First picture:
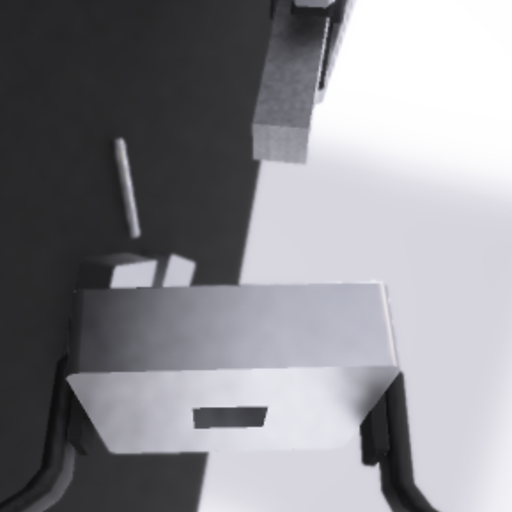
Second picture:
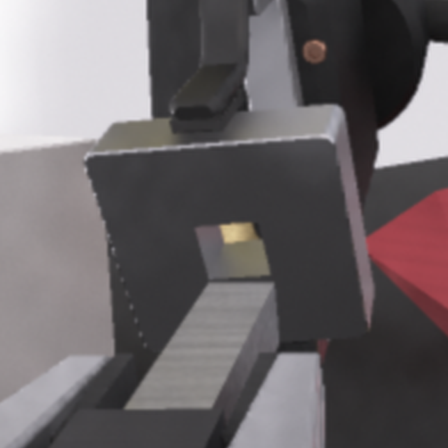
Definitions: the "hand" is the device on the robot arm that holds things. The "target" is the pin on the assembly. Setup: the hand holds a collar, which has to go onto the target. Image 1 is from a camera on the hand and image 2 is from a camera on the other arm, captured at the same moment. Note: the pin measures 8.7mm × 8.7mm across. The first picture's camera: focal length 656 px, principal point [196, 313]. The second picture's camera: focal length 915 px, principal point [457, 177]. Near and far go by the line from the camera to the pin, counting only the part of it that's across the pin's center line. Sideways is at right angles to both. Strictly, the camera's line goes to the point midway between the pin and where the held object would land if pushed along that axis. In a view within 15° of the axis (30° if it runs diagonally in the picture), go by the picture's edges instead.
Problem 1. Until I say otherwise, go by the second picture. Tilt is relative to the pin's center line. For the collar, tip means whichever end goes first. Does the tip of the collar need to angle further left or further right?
Further left

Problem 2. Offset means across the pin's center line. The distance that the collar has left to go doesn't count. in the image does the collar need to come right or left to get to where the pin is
right

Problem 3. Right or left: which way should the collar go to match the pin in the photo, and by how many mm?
Right, 6.1 mm

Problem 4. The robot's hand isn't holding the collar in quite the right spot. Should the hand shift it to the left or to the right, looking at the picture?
It should shift it to the right.

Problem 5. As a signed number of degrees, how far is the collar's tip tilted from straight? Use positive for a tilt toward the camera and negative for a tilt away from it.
-11°

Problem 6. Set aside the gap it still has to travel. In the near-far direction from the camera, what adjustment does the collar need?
Move it nearer the camera.

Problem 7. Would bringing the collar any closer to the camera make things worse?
No
